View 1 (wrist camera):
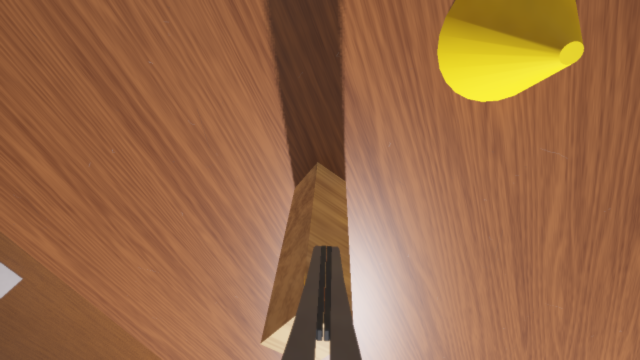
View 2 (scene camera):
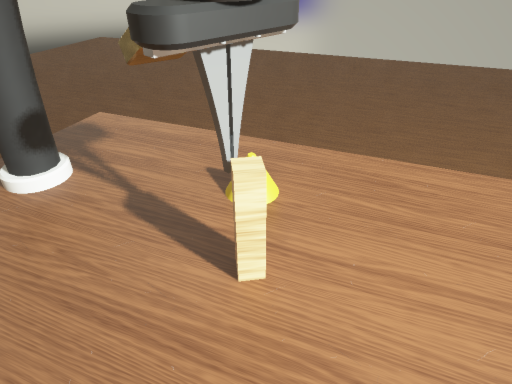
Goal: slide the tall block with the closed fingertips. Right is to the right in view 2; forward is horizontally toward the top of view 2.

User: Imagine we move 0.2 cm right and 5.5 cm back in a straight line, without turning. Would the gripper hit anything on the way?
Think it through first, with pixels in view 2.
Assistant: Path of the gripper's tip: [230, 170] to [228, 204]
Height above the table: 9.9 cm to 9.9 cm
After 1.2 cm, a finger hits the tall block at [231, 172].
Answer: Yes
